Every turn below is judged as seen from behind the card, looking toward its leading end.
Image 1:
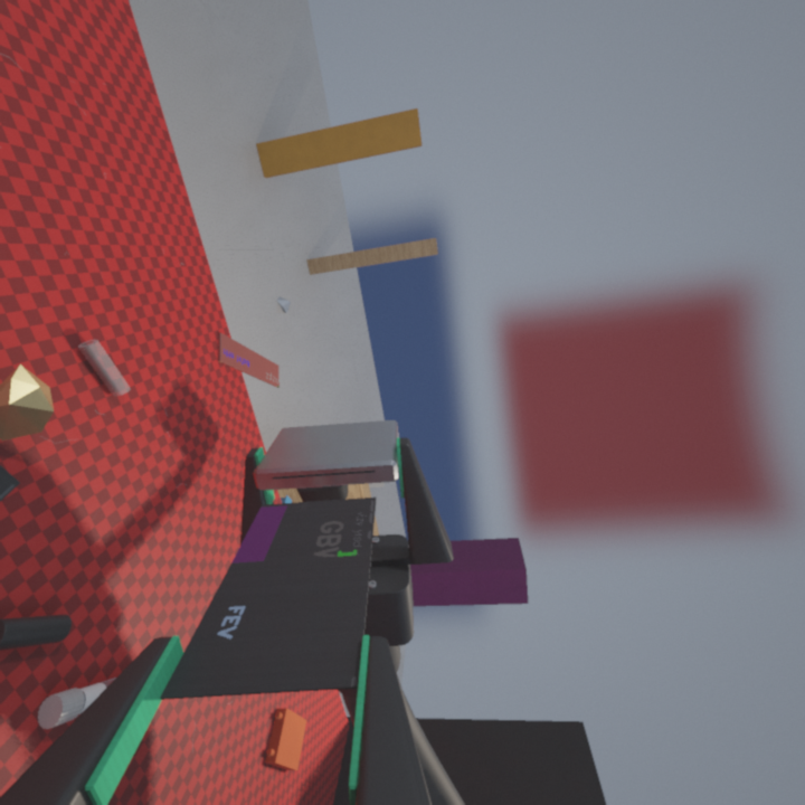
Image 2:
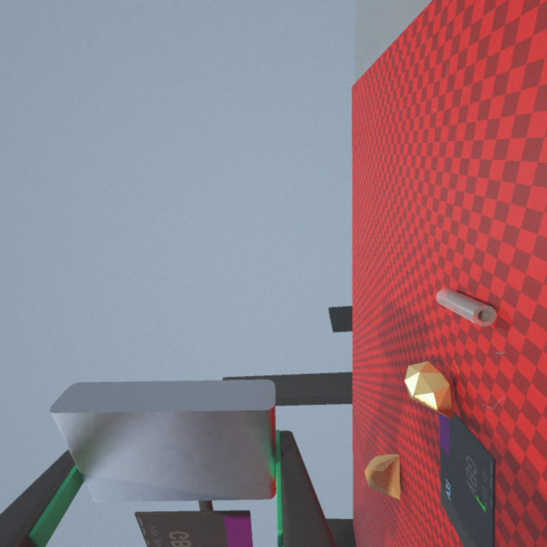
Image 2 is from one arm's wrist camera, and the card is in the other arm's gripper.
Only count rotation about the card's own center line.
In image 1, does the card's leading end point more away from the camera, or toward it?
Away
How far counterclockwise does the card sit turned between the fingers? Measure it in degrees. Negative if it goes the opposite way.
5
